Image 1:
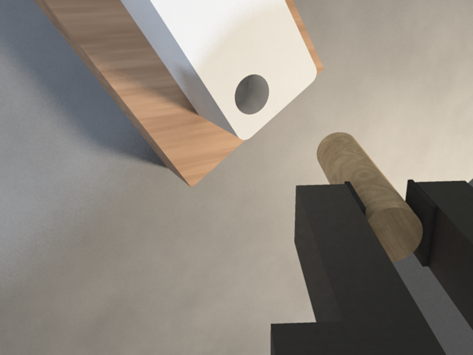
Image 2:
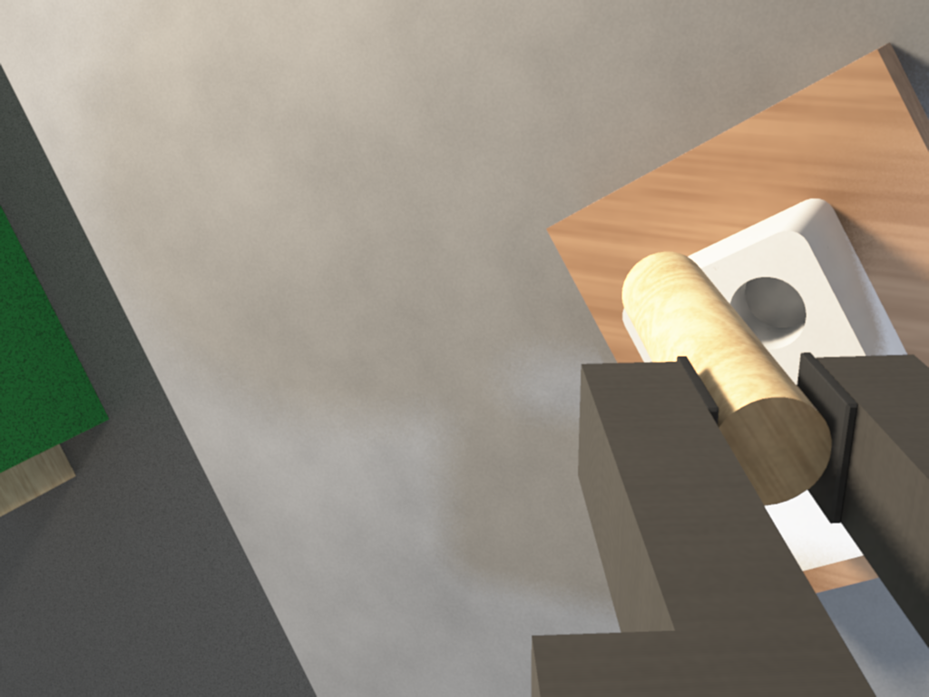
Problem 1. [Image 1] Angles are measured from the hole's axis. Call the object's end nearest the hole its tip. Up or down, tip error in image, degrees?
Up 11°
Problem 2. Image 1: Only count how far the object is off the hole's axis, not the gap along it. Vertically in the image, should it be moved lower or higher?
Higher
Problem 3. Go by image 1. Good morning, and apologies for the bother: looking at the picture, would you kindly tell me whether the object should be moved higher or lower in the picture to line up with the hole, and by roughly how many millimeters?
Higher, by 6 mm
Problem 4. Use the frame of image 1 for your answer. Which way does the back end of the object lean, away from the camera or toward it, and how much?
Toward the camera, 27 degrees.
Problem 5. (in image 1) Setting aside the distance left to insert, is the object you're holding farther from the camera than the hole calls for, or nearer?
Farther
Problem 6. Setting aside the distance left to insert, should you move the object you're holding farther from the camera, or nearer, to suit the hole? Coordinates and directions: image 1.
Nearer
